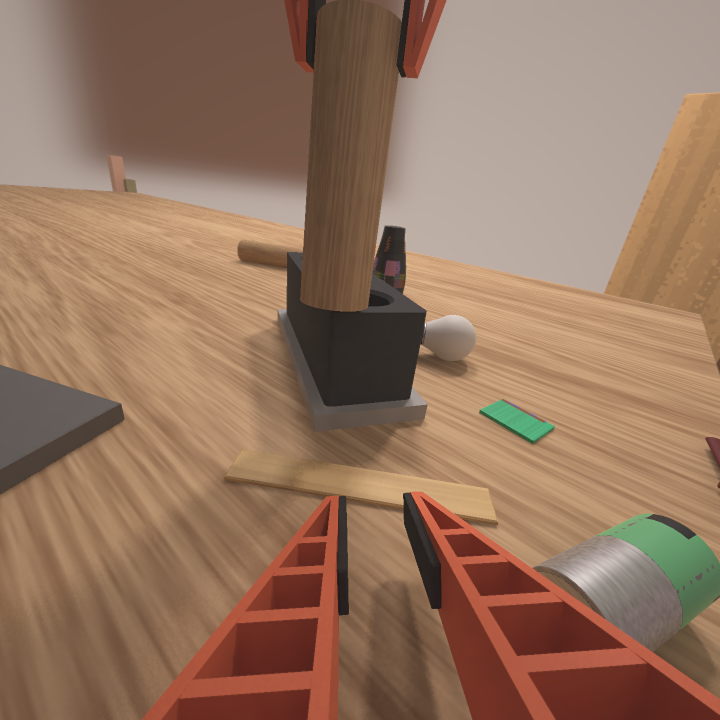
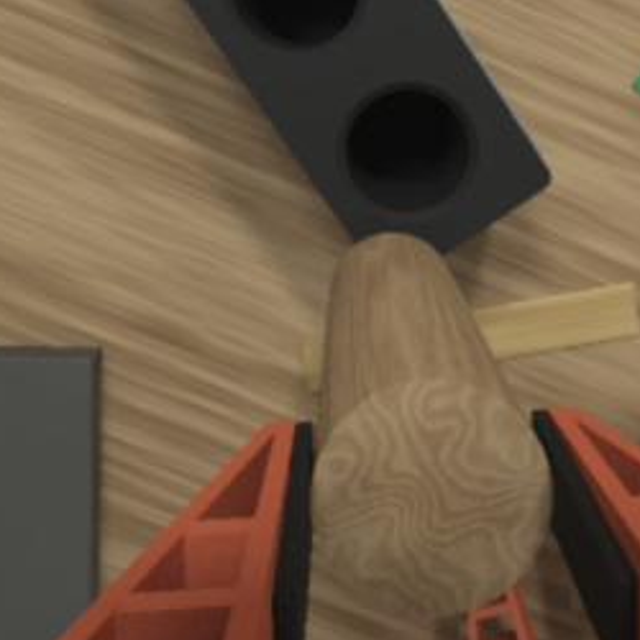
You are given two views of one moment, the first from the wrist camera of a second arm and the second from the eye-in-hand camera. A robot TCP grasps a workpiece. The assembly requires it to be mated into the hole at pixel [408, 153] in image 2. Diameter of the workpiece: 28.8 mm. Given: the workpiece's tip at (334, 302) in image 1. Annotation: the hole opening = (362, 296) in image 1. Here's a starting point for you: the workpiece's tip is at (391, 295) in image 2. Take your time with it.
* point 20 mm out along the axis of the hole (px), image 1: (366, 256)
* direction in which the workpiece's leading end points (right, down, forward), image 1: [-0.12, 0.92, 0.37]
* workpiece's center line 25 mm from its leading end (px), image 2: (398, 327)
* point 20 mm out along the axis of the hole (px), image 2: (415, 168)
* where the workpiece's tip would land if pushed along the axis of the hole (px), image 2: (390, 288)
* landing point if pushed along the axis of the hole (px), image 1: (333, 312)
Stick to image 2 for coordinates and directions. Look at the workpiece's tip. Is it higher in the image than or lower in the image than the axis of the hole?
lower
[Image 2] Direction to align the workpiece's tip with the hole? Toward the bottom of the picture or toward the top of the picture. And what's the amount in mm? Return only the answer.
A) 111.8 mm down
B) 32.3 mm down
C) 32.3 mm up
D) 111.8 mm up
C
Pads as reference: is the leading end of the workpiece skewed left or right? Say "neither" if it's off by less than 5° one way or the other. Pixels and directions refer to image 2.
neither
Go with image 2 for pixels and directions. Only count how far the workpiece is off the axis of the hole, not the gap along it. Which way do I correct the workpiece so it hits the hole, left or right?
right
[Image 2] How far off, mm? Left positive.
4.0 mm
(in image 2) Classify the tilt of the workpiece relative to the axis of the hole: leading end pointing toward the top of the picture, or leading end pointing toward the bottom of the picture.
down
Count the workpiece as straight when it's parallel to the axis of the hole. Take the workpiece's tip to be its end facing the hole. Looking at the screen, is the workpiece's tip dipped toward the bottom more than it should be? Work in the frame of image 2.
Yes
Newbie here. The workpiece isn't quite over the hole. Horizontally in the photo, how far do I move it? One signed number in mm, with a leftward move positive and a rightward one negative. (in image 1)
-12.5 mm
